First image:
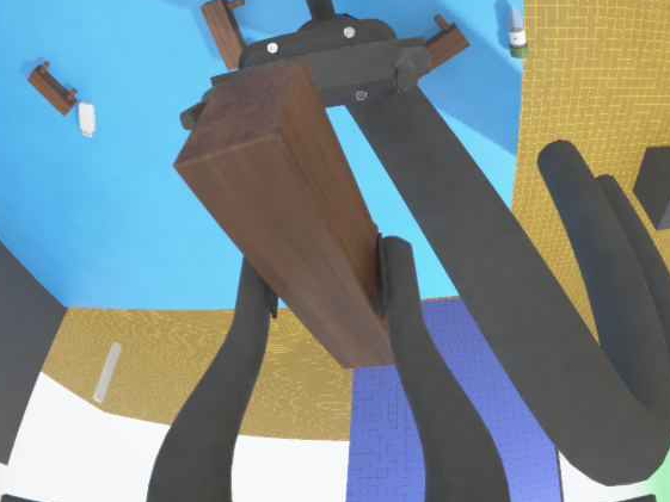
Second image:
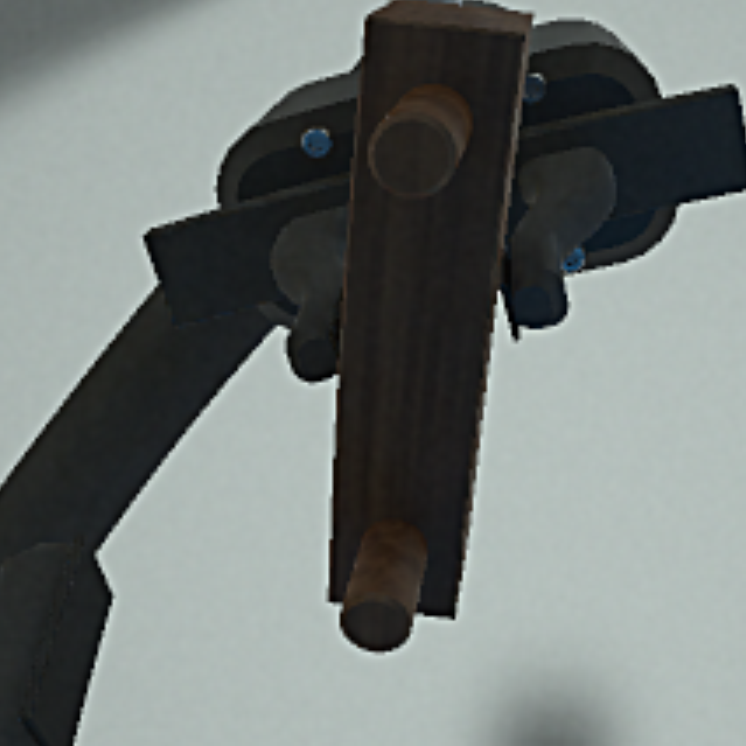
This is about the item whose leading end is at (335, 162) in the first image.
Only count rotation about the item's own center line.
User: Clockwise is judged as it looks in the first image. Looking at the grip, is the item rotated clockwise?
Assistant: No
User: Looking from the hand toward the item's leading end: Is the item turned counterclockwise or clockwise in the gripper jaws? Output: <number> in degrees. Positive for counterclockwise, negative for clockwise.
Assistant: 20
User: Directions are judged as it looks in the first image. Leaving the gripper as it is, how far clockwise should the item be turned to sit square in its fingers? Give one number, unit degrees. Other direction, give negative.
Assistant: 20
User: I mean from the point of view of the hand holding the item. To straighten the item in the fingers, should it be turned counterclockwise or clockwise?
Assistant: Clockwise
